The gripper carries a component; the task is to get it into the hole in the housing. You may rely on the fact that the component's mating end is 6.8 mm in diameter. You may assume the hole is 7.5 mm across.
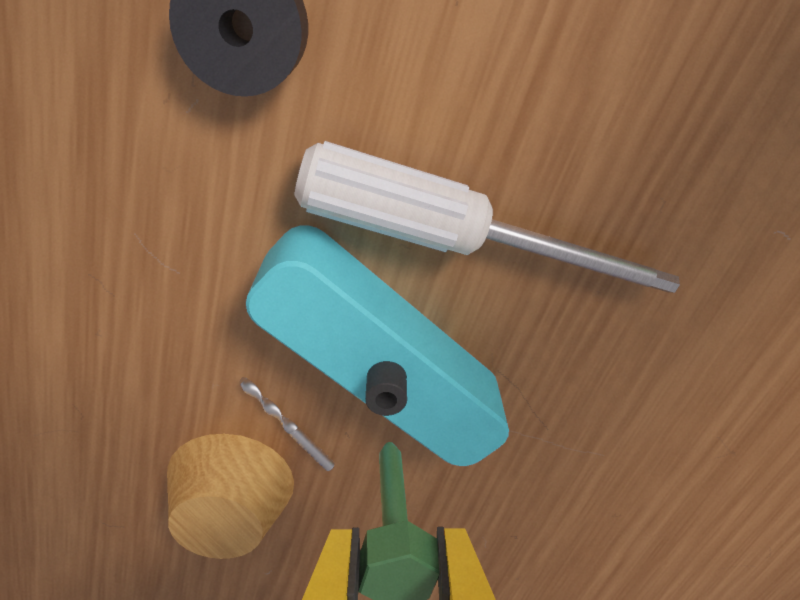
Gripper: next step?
Swing the component's rear end 3.5° left, pivoting on its tip. Move the component 1.2 mm left and 1.0 mm away from the camera. Then push it straight in.
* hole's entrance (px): x=386, y=400
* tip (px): x=389, y=445
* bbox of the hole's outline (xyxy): [375, 391, 397, 408]
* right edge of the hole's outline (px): x=397, y=400
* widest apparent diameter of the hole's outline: 22 px
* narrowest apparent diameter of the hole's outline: 17 px
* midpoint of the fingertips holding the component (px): x=398, y=541
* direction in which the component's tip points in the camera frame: [-0.07, -0.49, 0.87]
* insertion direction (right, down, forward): [-0.01, -0.50, 0.87]
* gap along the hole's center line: 22.5 mm
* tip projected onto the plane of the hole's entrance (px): x=389, y=398
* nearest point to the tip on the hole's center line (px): x=385, y=448
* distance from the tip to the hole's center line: 1.6 mm
